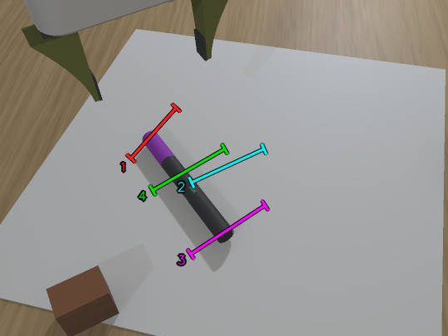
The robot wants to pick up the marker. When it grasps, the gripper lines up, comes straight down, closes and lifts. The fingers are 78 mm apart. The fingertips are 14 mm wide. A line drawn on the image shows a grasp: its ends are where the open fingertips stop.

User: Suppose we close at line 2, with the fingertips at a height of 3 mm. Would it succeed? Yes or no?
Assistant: No
